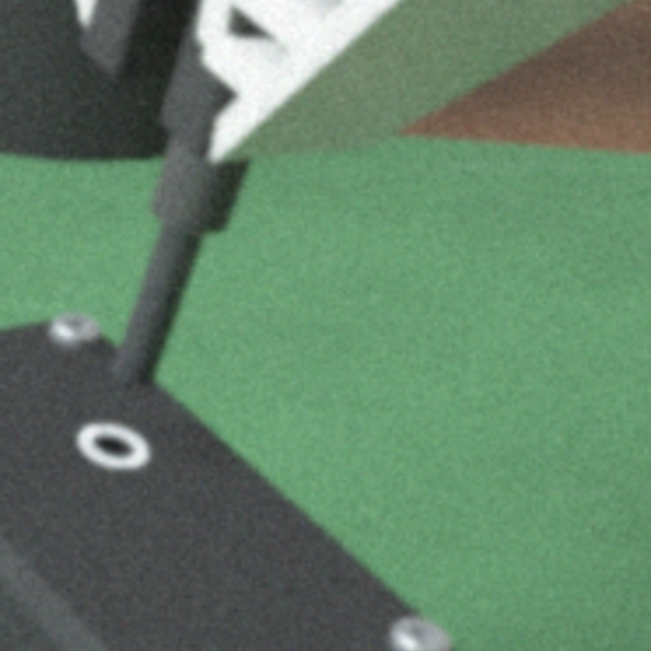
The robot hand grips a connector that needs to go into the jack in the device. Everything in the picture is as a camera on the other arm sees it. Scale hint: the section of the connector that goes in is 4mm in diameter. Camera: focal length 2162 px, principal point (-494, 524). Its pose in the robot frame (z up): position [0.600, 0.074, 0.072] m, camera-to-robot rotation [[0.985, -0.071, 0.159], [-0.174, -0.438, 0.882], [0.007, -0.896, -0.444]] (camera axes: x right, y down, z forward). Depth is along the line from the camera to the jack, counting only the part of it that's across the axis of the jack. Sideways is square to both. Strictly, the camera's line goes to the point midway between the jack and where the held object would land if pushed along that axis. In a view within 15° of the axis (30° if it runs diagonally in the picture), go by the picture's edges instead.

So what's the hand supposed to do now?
It's lined up and straight, so slide it straight in.
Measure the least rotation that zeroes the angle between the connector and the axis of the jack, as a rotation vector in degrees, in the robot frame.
[-1, 0, 0]
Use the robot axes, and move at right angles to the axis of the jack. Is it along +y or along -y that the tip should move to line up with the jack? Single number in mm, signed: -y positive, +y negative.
0.5
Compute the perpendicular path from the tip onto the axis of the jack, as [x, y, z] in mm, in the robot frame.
[0.2, -0.5, -0.1]
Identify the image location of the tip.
(131, 378)
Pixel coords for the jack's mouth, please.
(113, 446)
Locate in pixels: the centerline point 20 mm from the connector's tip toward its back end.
(196, 194)
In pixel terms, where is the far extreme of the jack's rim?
(117, 434)
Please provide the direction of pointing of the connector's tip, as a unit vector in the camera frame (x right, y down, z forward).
[-0.10, 0.77, 0.62]
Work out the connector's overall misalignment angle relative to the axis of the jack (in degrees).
0.6°
